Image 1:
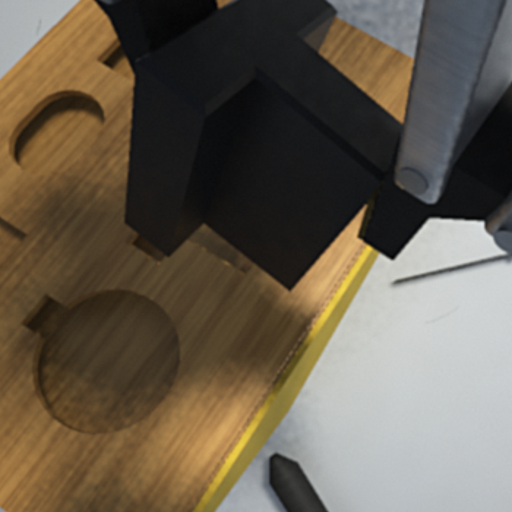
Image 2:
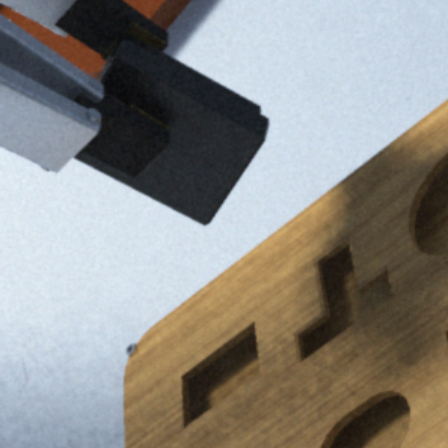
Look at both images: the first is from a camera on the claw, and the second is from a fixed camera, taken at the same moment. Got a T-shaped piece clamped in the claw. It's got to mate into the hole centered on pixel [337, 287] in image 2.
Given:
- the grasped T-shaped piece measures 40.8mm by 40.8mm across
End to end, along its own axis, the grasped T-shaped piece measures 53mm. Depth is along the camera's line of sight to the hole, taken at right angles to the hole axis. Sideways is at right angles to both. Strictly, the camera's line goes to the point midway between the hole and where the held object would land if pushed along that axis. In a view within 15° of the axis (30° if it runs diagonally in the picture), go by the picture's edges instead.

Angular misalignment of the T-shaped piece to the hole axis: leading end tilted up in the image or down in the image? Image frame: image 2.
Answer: Up
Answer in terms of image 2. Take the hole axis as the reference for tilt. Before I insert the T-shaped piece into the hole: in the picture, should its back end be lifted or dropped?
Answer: Lifted
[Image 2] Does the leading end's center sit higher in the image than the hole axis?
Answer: Yes
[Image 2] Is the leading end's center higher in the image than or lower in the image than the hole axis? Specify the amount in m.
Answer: Higher, 0.0178 m
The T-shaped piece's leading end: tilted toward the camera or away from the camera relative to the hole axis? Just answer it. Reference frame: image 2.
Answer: Toward
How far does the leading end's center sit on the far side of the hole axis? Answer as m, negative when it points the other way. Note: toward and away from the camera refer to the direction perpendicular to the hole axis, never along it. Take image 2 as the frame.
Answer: +0.0215
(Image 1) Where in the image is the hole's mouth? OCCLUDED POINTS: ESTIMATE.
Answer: (209, 226)
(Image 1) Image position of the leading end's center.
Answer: (243, 225)
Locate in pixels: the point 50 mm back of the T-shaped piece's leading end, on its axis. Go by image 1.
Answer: (308, 94)
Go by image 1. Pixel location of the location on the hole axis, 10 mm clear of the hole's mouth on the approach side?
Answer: (203, 214)
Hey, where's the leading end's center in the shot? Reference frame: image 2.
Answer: (245, 152)
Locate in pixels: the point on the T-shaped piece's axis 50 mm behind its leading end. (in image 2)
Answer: (110, 79)
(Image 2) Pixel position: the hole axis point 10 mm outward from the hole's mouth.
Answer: (317, 272)
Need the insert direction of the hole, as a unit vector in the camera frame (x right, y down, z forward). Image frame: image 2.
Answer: [0.61, 0.50, 0.62]
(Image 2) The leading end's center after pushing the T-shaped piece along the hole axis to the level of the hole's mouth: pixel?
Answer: (341, 226)
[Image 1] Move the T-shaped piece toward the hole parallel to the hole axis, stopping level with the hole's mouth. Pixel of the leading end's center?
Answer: (261, 278)
